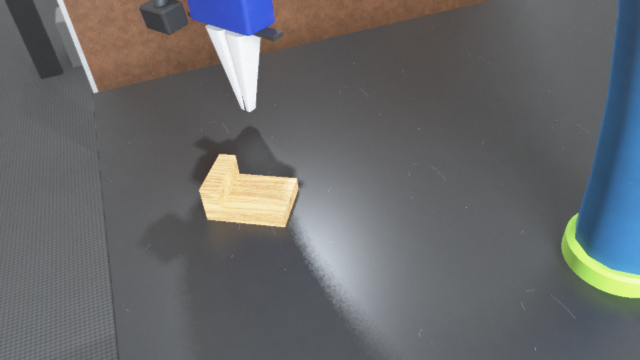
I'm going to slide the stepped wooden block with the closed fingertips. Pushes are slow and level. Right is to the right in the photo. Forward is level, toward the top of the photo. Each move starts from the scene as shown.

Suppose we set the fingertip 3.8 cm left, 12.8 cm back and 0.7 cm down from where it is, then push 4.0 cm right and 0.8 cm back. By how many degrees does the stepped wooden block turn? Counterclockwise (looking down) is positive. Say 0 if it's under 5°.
-21

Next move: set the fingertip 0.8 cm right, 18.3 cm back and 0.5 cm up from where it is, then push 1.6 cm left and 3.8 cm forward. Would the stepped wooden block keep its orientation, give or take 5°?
No.

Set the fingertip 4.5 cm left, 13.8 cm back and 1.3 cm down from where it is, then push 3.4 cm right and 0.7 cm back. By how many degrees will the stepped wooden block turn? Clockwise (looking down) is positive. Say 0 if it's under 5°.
0
